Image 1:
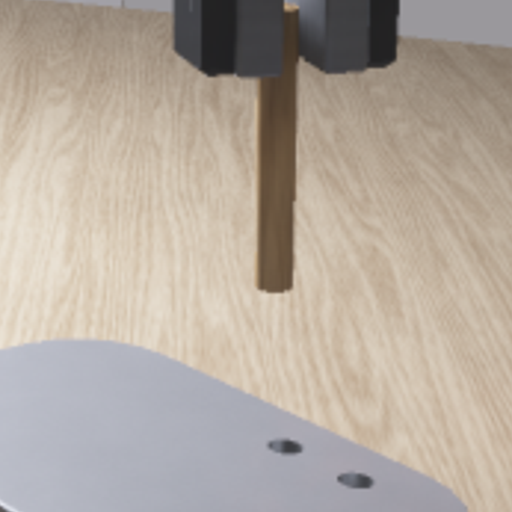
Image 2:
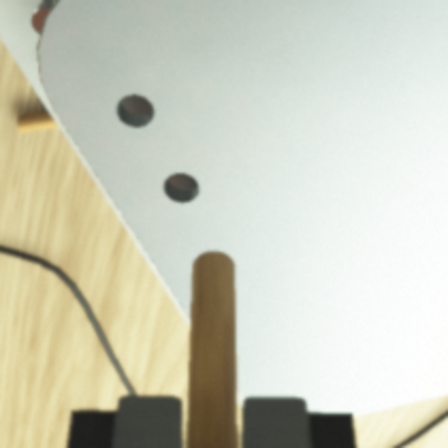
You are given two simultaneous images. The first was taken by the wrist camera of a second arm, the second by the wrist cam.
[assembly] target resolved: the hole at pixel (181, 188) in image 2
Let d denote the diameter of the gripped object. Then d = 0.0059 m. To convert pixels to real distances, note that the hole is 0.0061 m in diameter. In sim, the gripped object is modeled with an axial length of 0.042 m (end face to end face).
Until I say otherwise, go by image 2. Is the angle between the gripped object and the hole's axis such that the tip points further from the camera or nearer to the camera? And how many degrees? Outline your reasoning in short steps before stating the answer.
Tip at (213, 267)
30 mm back along its center line: (212, 435)
If it were straight, that would be at (187, 435)
The difference has a component of 3.2 px nearer to the camera
At about 5.94 px/mm, that's 3.2 / 5.94 = 0.5 mm
Its back end leans asin(0.5 / 30) = 1° that way, so its tip points further from the camera
Answer: further, 1 degree
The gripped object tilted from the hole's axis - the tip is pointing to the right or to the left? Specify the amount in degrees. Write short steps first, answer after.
Tip at (213, 267)
30 mm back along its center line: (212, 435)
If it were straight, that would be at (187, 435)
The difference has a component of 23.8 px to the right
At about 8.97 px/mm, that's 23.8 / 8.97 = 2.7 mm
Its back end leans asin(2.7 / 30) = 5° that way, so its tip points to the left
Answer: left, 5 degrees
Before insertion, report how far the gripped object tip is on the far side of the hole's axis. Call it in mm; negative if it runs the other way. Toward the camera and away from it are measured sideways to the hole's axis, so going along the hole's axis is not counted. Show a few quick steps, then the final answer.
Image 2: tip at (213, 267), hole at (181, 188)
Image 1: tip at (274, 286), hole at (285, 446)
Let g be the gap along the axis, d the offset away from image 2's camera, and s the offset to the right in image 2
s ≈ 6.9 mm
In image 2 it looks 9.5 mm out along the axis: 0.57 g + 0.82 d - 0.03 s = 9.5
In image 1 it looks 24.2 mm out along the axis: 0.92 g + 0.38 d - 0.09 s = 24.2
Solving: g = 31.0 mm, d = -9.7 mm
Answer: -9.7
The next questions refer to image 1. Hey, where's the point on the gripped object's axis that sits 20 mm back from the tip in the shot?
(276, 157)
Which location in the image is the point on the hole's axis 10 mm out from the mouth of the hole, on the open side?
(291, 391)
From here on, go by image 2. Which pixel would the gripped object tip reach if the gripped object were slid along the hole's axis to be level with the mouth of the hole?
(232, 147)
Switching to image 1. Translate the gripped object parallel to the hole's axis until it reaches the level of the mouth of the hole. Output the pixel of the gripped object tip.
(255, 470)
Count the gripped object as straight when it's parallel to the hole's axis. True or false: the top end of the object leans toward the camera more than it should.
True
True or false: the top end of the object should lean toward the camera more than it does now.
False
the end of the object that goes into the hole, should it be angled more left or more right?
left
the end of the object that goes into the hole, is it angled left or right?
right
